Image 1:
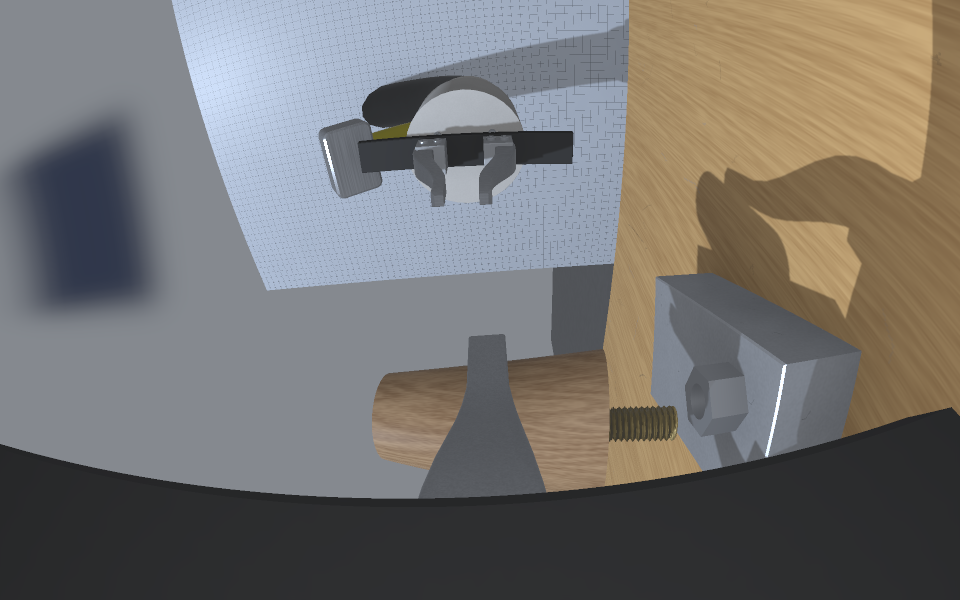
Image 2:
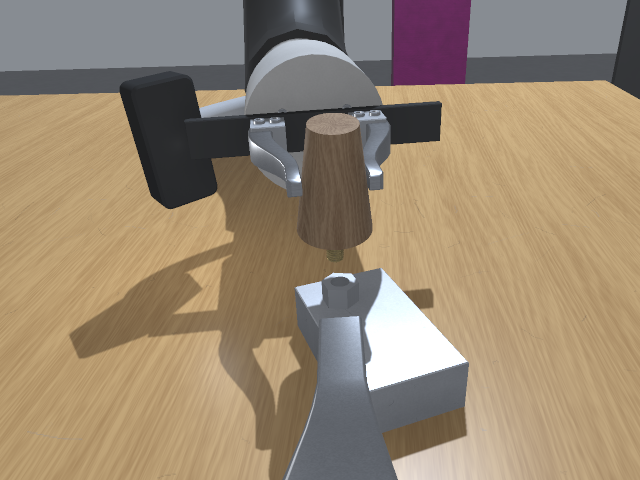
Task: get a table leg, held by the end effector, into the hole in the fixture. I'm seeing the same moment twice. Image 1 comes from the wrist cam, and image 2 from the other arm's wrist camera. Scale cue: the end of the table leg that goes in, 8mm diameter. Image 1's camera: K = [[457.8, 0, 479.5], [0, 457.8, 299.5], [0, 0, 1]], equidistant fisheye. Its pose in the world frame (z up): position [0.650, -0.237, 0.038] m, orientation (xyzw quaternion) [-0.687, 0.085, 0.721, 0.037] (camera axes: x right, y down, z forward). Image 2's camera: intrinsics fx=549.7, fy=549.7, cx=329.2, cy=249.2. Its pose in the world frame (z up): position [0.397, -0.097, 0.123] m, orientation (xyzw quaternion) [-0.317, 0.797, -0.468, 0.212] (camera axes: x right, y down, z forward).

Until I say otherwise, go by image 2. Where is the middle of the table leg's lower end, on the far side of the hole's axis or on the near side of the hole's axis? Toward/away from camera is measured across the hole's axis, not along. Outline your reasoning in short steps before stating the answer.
Image 2: tip at [335, 257], hole at [340, 281]
Image 1: tip at [673, 422], hole at [697, 401]
Let g be the gap along the axis, d the offset away from image 2's camera, and s the offset to the right in image 2
s ≈ -1.7 mm
In image 2 it looks 11.0 mm out along the axis: 0.85 g + 0.52 d = 11.0
In image 1 it looks 5.8 mm out along the axis: 0.92 g - 0.26 d + 0.31 s = 5.8
Solving: g = 8.8 mm, d = 6.8 mm
Answer: far side
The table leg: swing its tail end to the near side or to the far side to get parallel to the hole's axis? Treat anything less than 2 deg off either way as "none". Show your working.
Tip at [335, 257]
50 mm back along its center line: [333, 158]
If it were straight, that would be at [330, 151]
The difference has a component of 5.8 px to the near side
At about 0.79 px/mm, that's 5.8 / 0.79 = 7.3 mm
Its tail end leans asin(7.3 / 50) = 8° that way, so its tip points to the far side
Answer: far side
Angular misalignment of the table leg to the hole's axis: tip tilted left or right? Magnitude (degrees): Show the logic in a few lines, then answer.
Tip at [335, 257]
50 mm back along its center line: [333, 158]
If it were straight, that would be at [330, 151]
The difference has a component of 2.3 px right
At about 2.46 px/mm, that's 2.3 / 2.46 = 0.9 mm
Its tail end leans asin(0.9 / 50) = 1° that way, so its tip points left
Answer: left, 1 deg
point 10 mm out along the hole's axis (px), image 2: [339, 262]
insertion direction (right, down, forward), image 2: [0.04, 0.88, 0.47]
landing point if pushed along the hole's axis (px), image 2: [335, 274]
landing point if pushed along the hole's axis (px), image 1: [708, 417]
